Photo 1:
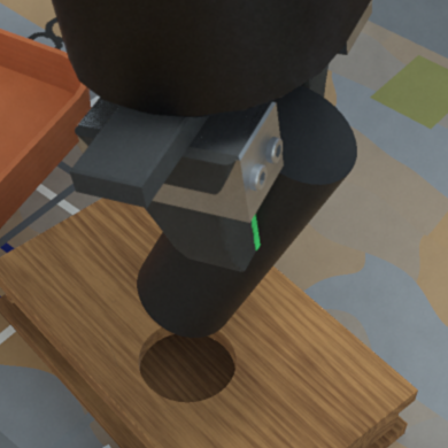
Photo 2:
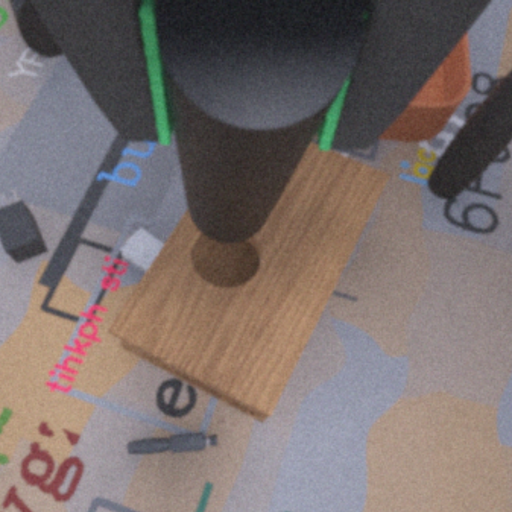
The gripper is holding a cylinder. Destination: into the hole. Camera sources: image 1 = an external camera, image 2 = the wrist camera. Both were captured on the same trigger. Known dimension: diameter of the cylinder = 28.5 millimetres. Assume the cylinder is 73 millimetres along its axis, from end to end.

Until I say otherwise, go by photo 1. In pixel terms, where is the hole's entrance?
(187, 360)
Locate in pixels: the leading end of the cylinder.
(185, 292)
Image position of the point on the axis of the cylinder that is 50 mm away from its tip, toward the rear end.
(258, 189)
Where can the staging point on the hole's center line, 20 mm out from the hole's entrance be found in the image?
(187, 320)
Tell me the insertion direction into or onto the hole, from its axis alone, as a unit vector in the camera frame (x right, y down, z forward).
[0.01, 0.65, 0.76]
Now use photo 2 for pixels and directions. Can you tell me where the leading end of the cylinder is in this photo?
(229, 199)
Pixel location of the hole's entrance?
(226, 255)
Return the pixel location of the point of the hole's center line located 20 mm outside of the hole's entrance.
(228, 225)
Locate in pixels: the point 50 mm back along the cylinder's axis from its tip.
(244, 113)
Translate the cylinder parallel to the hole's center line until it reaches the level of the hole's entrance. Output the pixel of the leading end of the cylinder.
(226, 254)
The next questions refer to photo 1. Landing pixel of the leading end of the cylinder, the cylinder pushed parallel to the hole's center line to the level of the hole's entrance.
(185, 359)
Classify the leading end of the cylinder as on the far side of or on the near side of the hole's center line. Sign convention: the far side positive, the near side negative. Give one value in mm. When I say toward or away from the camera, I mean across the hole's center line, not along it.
0.3
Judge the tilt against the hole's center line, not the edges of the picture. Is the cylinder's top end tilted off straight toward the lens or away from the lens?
Toward the lens, 7 degrees.
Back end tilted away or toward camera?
toward
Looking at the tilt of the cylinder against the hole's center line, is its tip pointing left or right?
left
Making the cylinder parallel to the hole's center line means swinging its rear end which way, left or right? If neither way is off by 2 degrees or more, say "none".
left
